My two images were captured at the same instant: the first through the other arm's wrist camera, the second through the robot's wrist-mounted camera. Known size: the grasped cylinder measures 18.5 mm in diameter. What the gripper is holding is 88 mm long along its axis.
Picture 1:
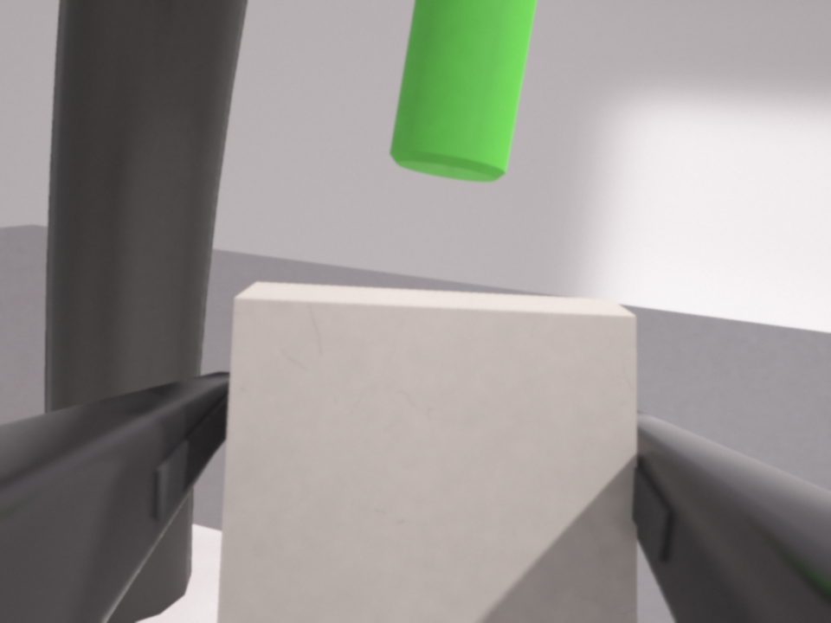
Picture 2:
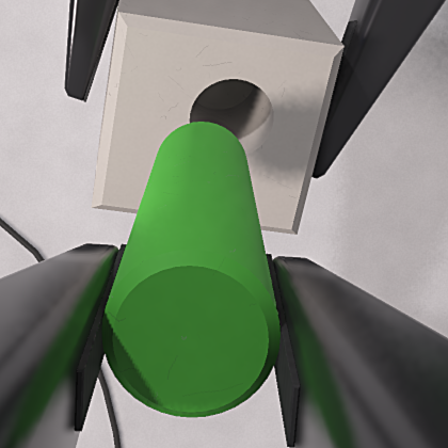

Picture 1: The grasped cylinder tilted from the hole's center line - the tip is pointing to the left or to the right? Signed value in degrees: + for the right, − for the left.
-8.1
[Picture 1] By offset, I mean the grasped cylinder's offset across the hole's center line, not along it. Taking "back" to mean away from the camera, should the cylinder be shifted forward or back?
forward
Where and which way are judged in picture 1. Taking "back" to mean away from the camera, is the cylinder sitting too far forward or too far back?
too far back
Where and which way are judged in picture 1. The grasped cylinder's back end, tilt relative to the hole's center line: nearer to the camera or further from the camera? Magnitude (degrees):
Nearer, 10.3°
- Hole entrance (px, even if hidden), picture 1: (396, 304)
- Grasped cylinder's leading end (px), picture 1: (446, 172)
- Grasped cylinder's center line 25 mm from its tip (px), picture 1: (473, 10)
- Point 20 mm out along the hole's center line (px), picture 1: (400, 173)
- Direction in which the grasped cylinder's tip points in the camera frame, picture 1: [-0.17, 0.98, 0.08]
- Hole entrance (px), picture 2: (231, 119)
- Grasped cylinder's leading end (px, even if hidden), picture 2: (201, 166)
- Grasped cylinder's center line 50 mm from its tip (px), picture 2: (196, 235)
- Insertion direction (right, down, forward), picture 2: [-0.03, -0.41, 0.91]
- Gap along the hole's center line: 21.7 mm
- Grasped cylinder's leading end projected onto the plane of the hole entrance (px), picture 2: (195, 126)
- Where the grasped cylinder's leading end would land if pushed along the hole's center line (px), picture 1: (442, 308)
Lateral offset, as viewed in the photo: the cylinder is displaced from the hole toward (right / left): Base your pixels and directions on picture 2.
Left
